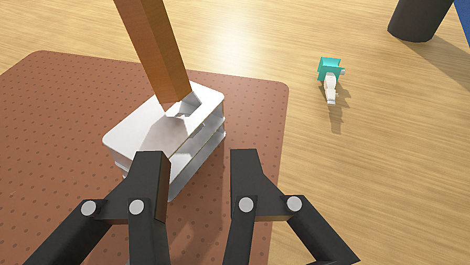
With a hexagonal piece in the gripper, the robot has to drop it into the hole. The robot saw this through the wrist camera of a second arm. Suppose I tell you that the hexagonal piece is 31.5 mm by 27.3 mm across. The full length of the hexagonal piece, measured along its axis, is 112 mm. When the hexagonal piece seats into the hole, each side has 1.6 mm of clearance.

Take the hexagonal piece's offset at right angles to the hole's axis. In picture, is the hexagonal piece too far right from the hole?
No
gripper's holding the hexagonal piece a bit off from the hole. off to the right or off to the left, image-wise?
to the left
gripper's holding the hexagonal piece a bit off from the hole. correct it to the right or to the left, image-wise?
to the right
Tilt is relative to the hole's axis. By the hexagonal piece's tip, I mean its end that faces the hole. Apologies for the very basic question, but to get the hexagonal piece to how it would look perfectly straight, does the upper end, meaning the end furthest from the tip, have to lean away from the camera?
No
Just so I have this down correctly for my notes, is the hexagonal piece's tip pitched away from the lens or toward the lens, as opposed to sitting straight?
Toward
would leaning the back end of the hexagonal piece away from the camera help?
no
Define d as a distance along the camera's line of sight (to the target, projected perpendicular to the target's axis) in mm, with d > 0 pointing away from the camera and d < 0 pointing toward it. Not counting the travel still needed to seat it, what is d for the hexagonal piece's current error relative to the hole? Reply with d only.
-3
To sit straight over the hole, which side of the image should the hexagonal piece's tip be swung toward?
Left
